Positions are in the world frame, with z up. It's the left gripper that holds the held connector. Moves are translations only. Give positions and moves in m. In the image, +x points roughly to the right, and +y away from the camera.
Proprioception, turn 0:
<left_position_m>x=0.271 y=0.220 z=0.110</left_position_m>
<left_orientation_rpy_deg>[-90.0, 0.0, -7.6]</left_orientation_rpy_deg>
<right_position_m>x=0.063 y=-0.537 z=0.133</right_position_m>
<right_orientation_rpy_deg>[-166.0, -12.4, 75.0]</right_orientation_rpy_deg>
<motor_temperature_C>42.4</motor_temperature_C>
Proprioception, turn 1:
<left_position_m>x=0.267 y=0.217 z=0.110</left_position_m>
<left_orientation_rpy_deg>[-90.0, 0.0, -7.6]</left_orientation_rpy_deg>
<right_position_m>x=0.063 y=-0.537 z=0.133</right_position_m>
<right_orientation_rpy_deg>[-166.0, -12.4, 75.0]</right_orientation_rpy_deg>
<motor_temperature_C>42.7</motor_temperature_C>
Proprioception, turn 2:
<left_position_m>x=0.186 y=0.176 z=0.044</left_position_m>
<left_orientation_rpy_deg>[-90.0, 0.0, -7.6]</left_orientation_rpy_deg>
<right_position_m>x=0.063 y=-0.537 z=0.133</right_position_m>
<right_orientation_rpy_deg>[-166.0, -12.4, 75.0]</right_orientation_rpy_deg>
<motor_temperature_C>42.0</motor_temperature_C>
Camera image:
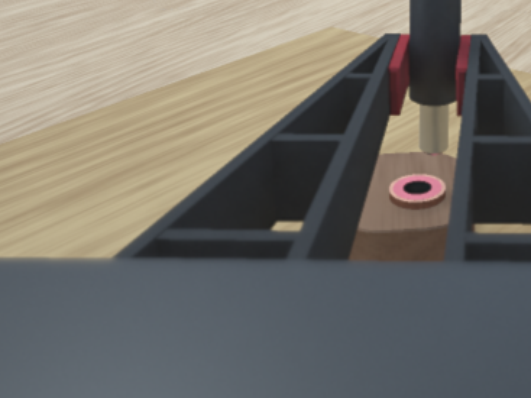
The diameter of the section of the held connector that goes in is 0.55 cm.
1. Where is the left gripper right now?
x=0.186 y=0.176 z=0.044
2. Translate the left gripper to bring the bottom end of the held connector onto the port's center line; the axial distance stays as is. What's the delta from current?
x=-0.003 y=0.006 z=0.000
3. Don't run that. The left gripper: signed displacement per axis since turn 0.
x=-0.085 y=-0.044 z=-0.066
